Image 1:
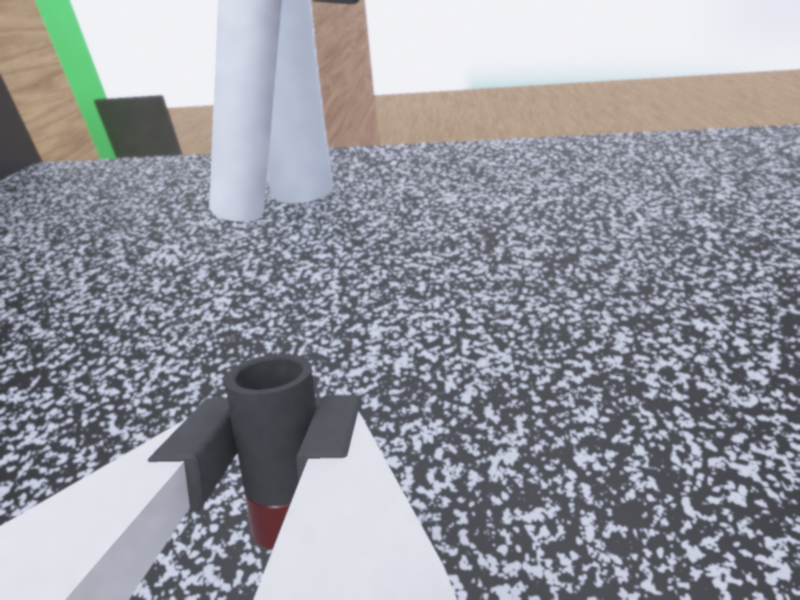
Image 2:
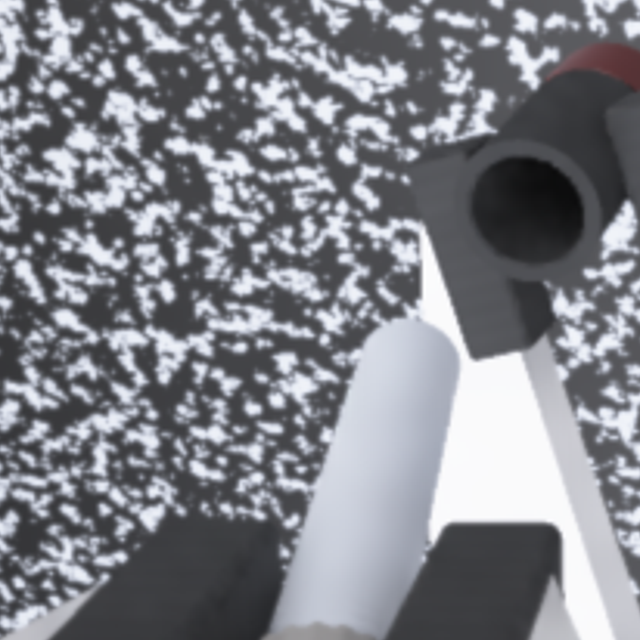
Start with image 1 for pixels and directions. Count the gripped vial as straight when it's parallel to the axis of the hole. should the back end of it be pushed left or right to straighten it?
left

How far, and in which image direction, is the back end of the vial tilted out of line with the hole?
11° to the right

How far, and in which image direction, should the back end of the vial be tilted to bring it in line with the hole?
11° to the left

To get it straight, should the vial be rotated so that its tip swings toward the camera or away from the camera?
Toward the camera

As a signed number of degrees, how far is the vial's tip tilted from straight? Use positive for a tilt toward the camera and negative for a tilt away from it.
-9°

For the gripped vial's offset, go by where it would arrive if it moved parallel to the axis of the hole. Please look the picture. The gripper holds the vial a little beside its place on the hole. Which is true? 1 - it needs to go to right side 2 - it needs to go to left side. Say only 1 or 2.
1
